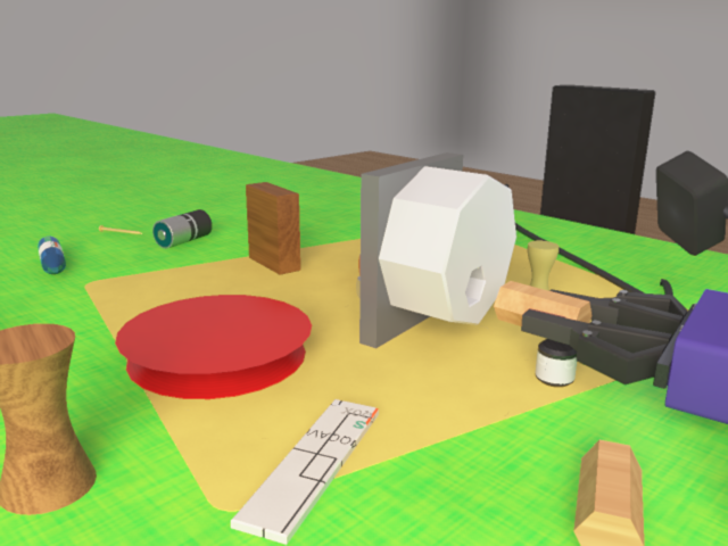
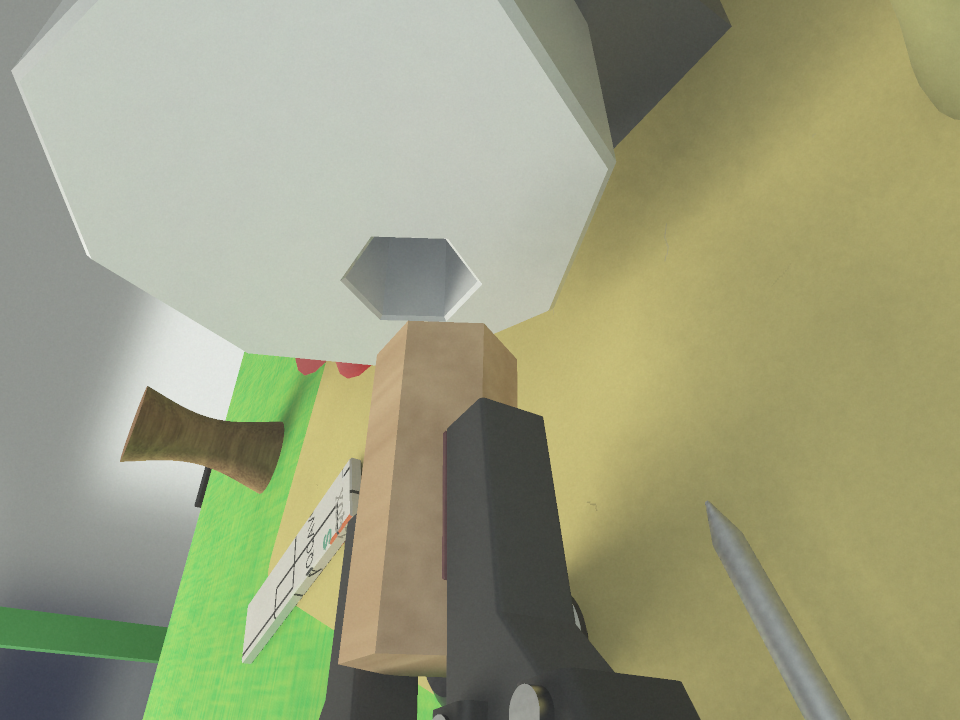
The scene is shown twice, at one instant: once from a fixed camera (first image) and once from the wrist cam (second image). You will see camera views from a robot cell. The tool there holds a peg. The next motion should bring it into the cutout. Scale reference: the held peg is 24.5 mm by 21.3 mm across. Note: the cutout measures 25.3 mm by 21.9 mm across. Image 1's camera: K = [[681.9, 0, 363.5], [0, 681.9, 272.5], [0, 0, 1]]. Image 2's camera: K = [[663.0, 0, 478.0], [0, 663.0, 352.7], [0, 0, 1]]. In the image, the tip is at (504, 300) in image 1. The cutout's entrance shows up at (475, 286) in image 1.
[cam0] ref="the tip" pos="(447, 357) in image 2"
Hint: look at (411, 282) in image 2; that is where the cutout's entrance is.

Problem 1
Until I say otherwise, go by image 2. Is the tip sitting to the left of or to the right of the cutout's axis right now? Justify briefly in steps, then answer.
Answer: Tip at (447, 357), cutout at (411, 282)
Gap along the axis ≈ 17.6 mm
Pushed straight in, it lands at (448, 282)
Its miss has a component of 37.2 px to the right
Scale that way ≈ 5.26 px/mm
Offset = 37.2 / 5.26 = 7.1 mm
So: right
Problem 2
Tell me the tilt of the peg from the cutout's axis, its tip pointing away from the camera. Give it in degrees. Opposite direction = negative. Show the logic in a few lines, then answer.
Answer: Tip at (447, 357)
30 mm back along its center line: (437, 525)
If it were straight, that would be at (443, 520)
The difference has a component of 5.0 px further from the camera
At about 2.57 px/mm, that's 5.0 / 2.57 = 1.9 mm
Its back end leans asin(1.9 / 30) = 4° that way, so its tip points nearer to the camera
So: -4
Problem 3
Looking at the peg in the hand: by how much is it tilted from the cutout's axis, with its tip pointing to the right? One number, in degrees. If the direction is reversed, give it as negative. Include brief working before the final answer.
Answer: Tip at (447, 357)
30 mm back along its center line: (437, 525)
If it were straight, that would be at (443, 520)
The difference has a component of 5.7 px to the left
At about 6.69 px/mm, that's 5.7 / 6.69 = 0.9 mm
Its back end leans asin(0.9 / 30) = 2° that way, so its tip points to the right
So: 2
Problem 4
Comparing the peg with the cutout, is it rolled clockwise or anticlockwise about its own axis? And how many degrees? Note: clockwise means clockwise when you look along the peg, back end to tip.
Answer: 2° anticlockwise
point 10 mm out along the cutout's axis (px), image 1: (490, 289)
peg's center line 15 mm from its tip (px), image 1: (526, 306)
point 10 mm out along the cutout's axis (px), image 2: (408, 323)
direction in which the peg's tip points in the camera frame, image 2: [0.02, -0.84, 0.54]
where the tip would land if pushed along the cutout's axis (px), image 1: (478, 293)
